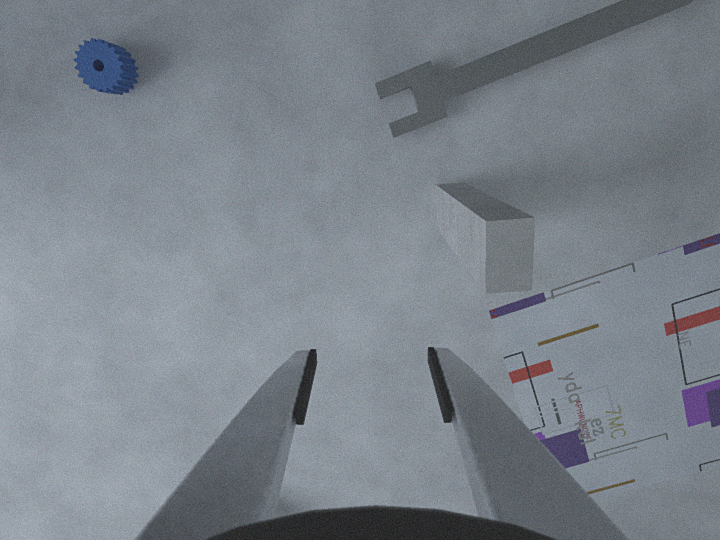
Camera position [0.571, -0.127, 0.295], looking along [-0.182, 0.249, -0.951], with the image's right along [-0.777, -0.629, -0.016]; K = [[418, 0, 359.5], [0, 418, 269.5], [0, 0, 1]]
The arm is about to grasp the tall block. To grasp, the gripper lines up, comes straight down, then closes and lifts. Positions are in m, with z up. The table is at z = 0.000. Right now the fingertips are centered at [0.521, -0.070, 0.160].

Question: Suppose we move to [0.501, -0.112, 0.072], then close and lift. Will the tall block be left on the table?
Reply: Yes.

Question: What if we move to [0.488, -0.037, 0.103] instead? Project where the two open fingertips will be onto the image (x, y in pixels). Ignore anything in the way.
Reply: [342, 379] and [418, 378]

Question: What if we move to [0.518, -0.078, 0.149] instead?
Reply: [339, 332] and [443, 330]
